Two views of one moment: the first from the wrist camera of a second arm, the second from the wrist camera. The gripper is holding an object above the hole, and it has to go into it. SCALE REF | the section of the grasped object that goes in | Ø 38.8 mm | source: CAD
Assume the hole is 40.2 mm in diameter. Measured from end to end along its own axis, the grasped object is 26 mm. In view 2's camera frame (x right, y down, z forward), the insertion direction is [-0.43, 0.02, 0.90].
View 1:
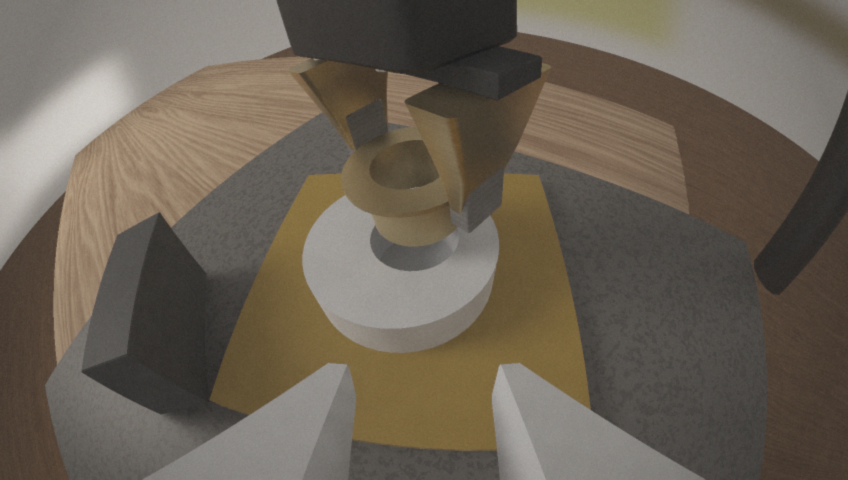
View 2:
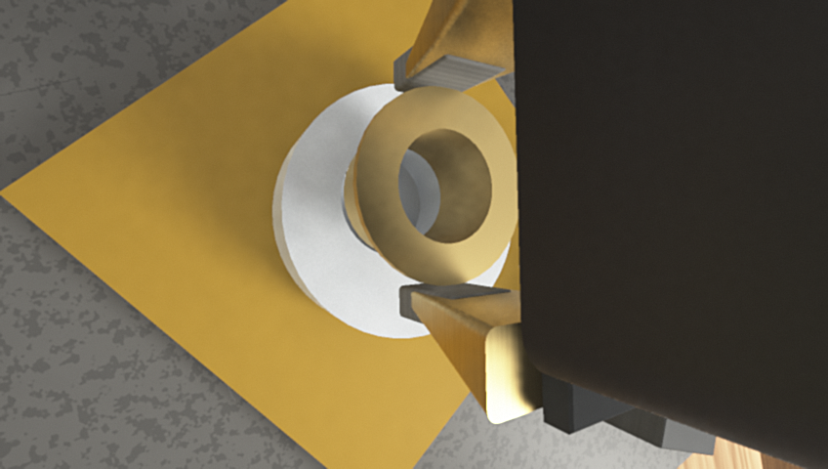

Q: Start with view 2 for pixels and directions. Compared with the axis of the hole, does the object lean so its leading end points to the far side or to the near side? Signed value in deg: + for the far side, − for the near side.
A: -5
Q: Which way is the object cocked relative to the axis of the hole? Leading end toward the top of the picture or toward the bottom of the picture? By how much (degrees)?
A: Up, 1°
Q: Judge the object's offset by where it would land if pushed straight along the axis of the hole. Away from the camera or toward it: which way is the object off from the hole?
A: toward
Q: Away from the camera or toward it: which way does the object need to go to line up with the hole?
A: away
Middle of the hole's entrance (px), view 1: (414, 235)
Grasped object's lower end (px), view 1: (418, 210)
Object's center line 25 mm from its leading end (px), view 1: (409, 163)
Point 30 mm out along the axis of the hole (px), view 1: (407, 181)
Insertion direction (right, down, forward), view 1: [0.06, 0.67, 0.74]
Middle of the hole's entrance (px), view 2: (396, 198)
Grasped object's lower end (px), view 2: (401, 195)
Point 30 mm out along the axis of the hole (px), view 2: (439, 189)
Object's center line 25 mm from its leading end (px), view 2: (447, 186)
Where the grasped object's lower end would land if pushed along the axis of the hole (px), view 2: (386, 198)
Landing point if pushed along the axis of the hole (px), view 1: (420, 230)
